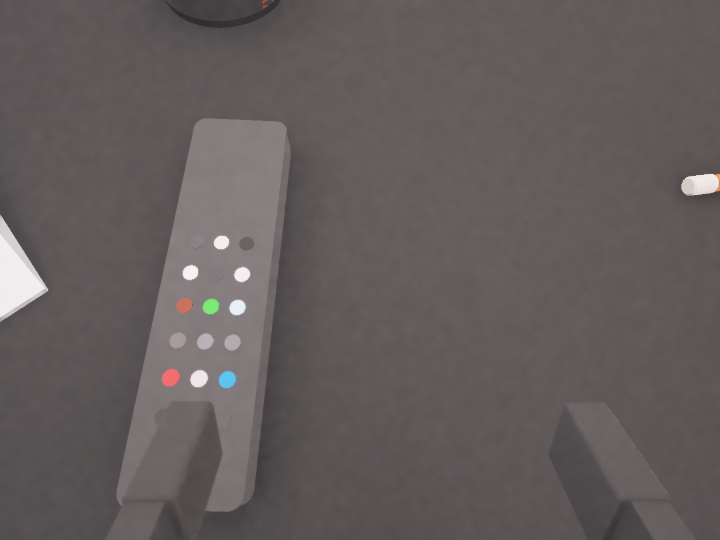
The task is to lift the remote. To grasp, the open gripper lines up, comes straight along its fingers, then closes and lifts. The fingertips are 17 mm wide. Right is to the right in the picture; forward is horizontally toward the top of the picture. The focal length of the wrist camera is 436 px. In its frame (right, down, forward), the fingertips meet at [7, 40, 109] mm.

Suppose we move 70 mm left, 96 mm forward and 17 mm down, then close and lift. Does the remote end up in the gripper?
No
